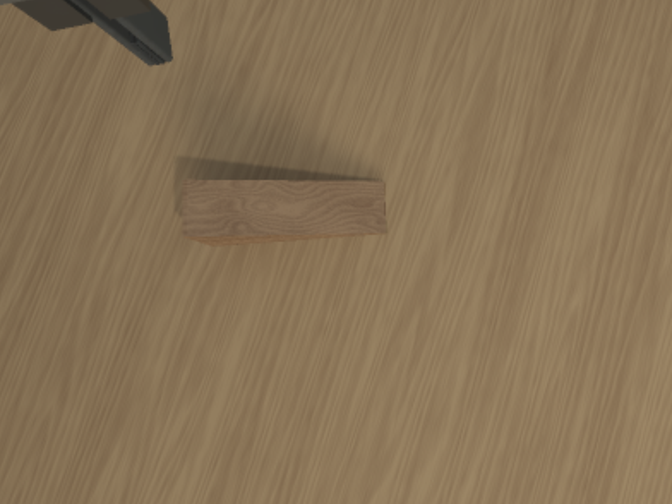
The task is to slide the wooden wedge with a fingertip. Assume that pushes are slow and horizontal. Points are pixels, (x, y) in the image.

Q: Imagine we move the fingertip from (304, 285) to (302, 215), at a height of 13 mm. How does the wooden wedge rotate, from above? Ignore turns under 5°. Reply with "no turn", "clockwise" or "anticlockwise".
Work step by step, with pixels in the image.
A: In the image, it goes mostly up.
The center of mass is at (266, 211).
The push's line passes right of the center of mass.
Pushing up, right of the center of mass, turns it counterclockwise.
Answer: anticlockwise
